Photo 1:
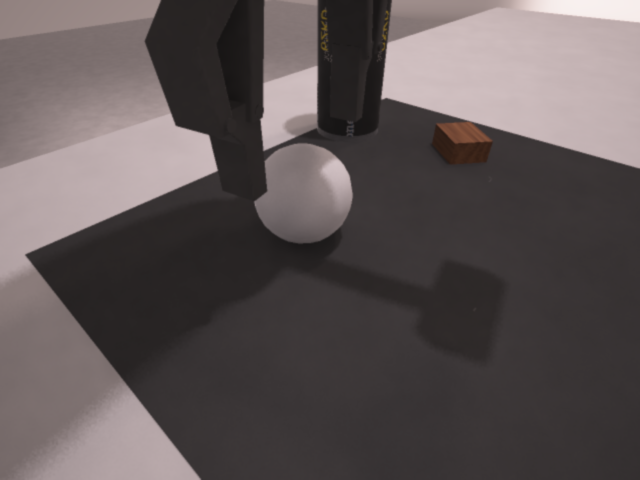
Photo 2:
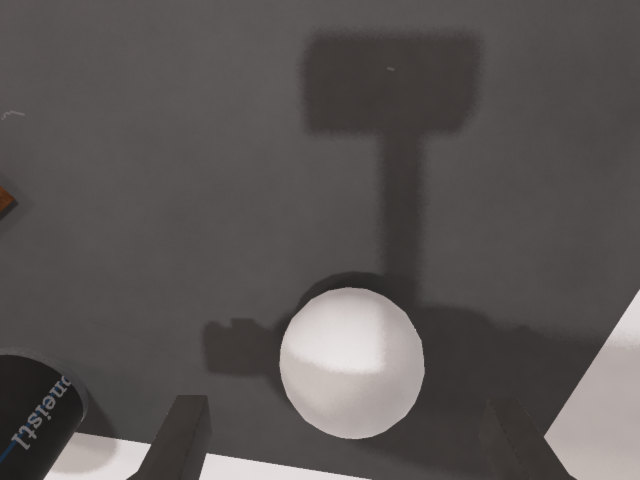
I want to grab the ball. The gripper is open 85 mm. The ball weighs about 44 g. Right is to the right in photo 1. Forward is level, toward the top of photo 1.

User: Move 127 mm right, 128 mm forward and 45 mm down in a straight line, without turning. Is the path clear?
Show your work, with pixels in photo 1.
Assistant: Path of the gripper's tip: (303, 147) to (462, 131)
Height above the table: 51 mm to 6 mm
After 24 mm, a finger hits the ball at (285, 176).
Answer: No.
